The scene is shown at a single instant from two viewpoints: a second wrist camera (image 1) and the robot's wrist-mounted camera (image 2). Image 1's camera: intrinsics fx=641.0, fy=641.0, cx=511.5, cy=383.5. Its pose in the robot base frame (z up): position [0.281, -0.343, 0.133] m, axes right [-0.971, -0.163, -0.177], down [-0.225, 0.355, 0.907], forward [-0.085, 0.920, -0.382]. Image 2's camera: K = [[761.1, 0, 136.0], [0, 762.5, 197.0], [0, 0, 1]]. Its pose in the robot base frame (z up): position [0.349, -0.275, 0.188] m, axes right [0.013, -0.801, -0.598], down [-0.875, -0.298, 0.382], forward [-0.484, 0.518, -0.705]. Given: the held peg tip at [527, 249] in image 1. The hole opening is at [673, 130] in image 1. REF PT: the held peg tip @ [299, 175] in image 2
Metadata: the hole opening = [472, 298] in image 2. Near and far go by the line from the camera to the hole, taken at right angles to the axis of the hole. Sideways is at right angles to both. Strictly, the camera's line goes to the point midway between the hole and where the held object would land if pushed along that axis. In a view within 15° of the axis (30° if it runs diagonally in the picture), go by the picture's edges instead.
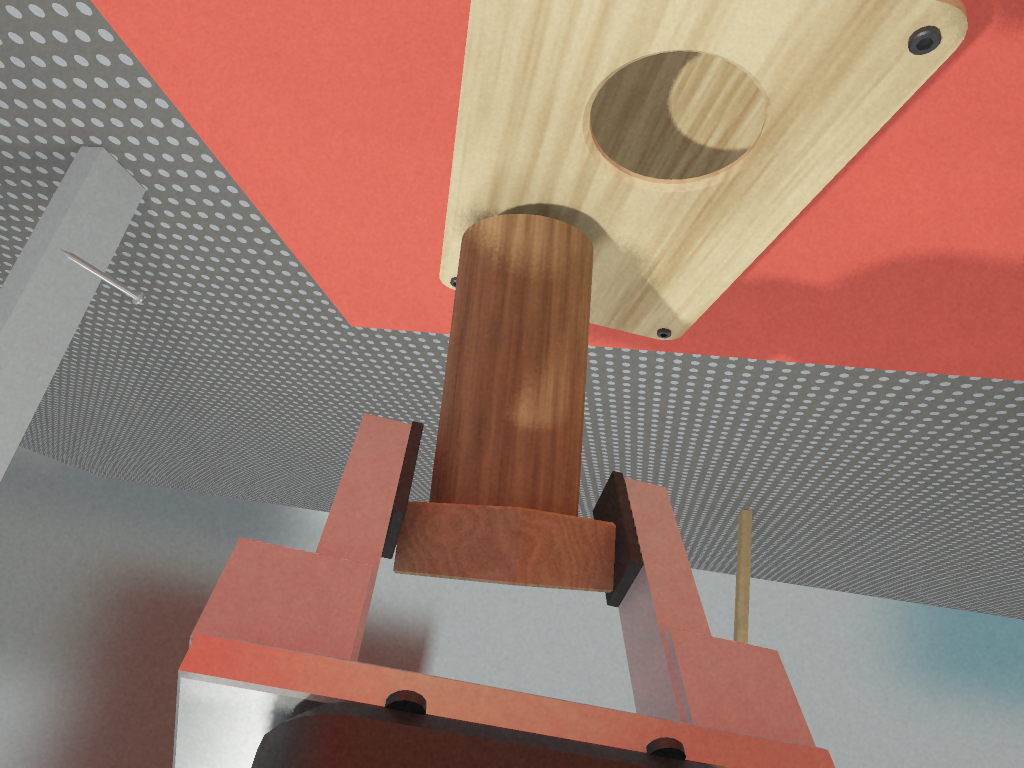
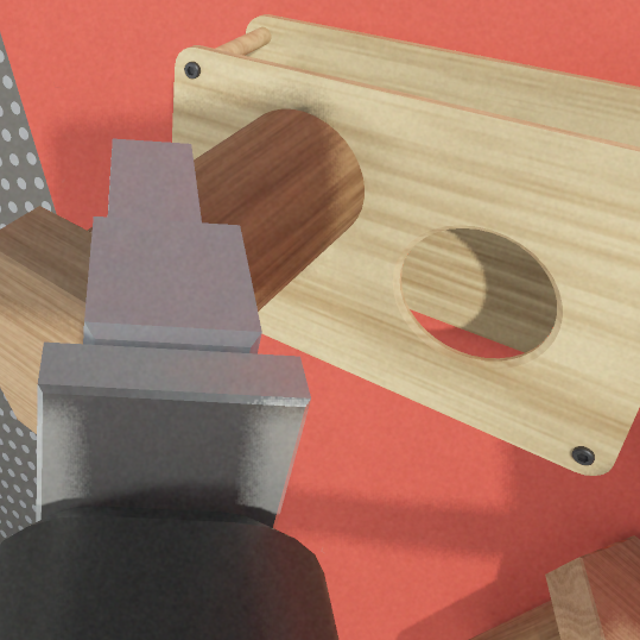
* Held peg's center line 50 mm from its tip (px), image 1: [508, 455]
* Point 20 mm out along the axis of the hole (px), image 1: [664, 215]
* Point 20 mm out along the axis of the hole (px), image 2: [443, 347]
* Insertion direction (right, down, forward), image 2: [0.60, -0.38, 0.70]
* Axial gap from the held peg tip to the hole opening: 6.5 mm
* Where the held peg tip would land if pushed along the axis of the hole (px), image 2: [312, 164]
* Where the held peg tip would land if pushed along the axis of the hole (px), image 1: [531, 227]

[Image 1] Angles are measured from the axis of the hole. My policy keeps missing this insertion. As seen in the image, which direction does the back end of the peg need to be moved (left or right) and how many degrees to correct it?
Left, 5 degrees

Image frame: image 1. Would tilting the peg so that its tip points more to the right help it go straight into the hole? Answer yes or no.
yes

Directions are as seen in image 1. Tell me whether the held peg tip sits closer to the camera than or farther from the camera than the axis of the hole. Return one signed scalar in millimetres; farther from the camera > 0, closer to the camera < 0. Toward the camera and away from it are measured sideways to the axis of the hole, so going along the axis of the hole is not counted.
36.1

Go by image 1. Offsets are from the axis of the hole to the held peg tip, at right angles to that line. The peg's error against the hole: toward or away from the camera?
Away

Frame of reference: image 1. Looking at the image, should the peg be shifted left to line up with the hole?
No

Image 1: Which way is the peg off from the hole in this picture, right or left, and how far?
Left, 26.4 mm

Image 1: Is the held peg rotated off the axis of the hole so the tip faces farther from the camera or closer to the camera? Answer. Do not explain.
Closer

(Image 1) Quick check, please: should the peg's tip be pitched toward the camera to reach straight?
No

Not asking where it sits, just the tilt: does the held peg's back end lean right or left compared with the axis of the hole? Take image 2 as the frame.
Left

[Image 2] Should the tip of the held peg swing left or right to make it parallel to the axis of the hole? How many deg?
Left, 3 degrees

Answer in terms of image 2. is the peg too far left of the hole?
yes
